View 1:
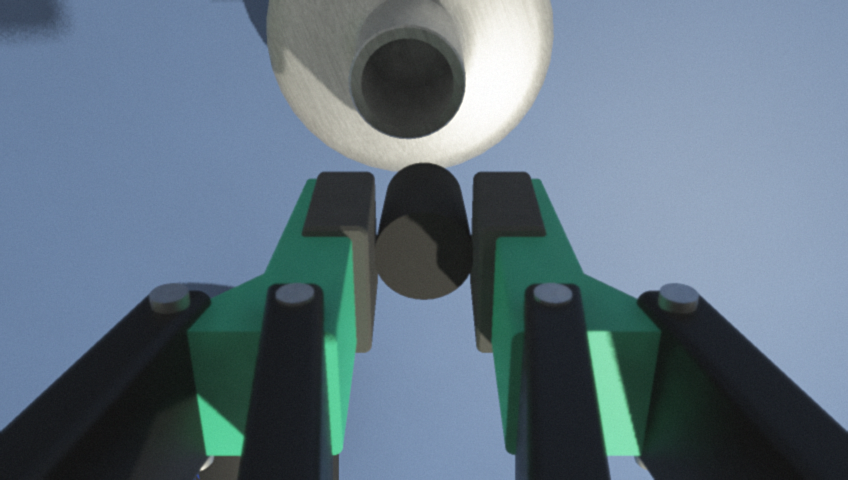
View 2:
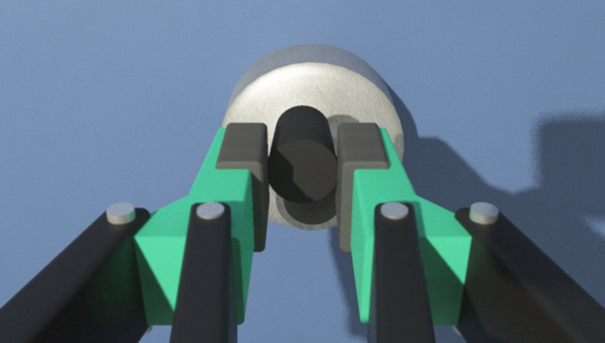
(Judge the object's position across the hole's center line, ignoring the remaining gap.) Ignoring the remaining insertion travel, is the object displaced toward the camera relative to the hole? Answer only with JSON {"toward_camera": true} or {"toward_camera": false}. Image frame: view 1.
{"toward_camera": false}
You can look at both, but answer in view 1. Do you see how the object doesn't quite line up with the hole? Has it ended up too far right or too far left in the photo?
It's ended up too far right.
